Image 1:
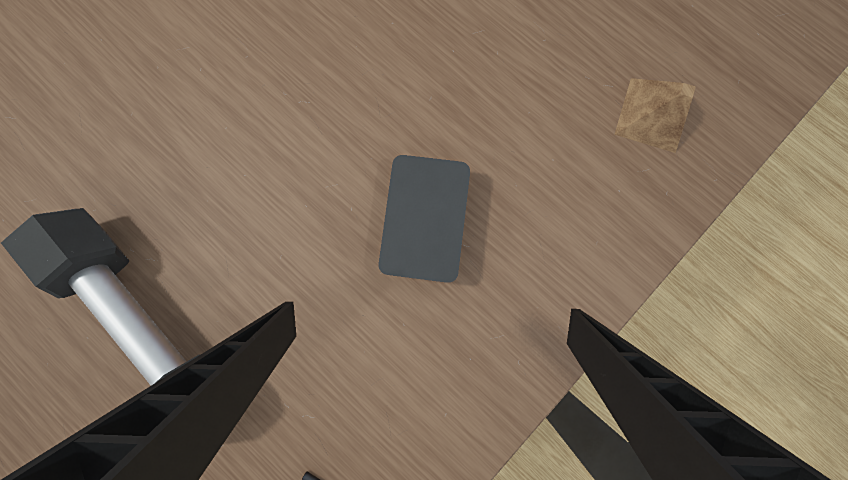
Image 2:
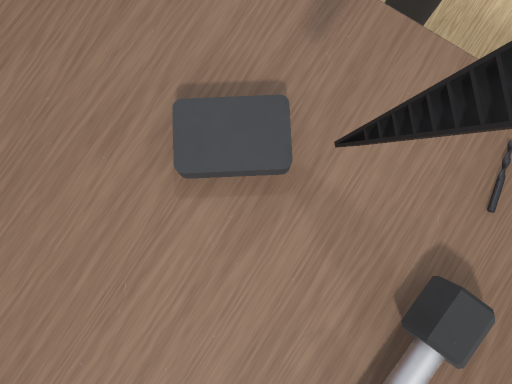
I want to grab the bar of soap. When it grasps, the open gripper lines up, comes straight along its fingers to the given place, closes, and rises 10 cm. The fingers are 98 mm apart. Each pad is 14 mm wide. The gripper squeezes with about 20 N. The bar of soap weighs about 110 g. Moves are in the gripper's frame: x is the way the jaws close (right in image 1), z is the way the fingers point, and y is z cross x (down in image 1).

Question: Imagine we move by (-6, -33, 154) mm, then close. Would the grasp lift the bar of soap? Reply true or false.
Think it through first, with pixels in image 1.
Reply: Open fingertips: (361, 185) and (489, 187)
Their height above the table: 17 mm
Way in: clear.
The fingers overlap it by 13 mm from their tips.
Width at the pads: 58 mm
Once gripped, the pads press on it about 5° from head-on.
Weight: about 110 g
Center of mass: (425, 220)
The pads can hold that.
Answer: true
